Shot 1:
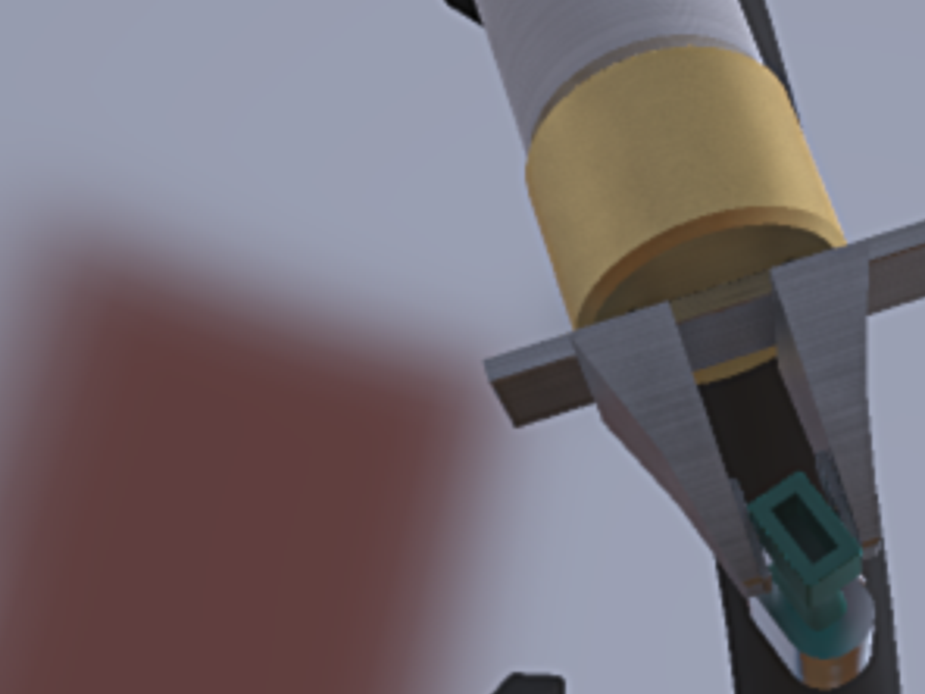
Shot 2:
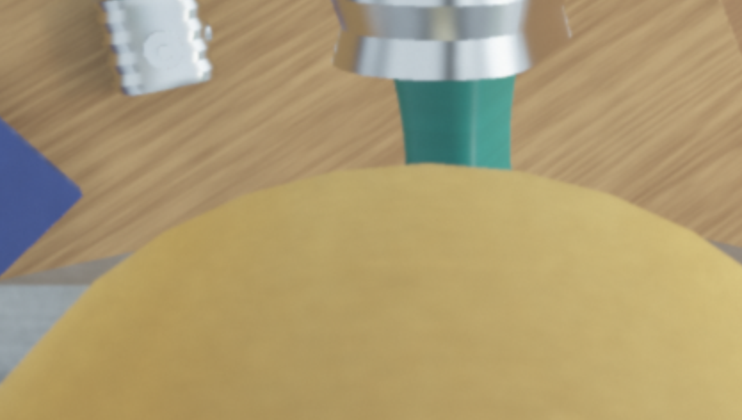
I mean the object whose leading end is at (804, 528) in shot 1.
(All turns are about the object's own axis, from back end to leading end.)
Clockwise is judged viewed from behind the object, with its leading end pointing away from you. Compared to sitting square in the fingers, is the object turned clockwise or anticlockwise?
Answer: clockwise
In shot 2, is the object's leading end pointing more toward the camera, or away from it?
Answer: away
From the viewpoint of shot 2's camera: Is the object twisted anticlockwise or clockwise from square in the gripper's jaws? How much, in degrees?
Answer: clockwise, 17°
